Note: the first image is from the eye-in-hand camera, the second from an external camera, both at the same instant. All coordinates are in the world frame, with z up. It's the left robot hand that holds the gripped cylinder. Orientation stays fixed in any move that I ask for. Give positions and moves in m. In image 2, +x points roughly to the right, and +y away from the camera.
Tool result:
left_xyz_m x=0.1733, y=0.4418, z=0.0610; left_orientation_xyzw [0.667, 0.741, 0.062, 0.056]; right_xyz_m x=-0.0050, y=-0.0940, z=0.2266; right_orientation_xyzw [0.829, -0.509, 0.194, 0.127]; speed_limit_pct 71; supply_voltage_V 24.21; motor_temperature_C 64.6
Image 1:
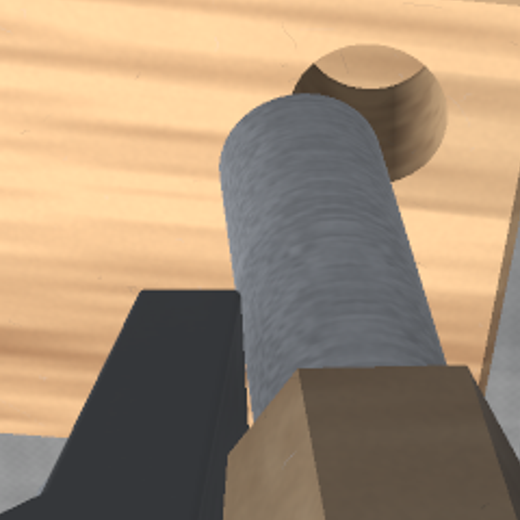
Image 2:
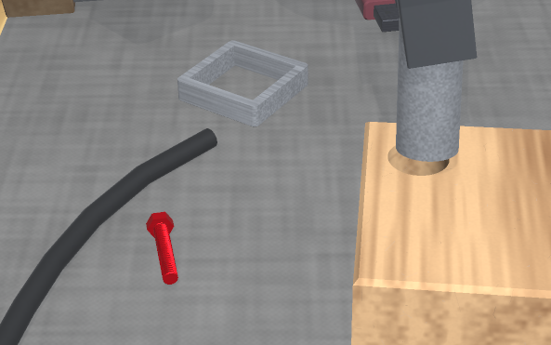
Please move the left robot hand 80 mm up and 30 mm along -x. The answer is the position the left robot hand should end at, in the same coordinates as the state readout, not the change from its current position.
x=0.1433, y=0.4418, z=0.1410
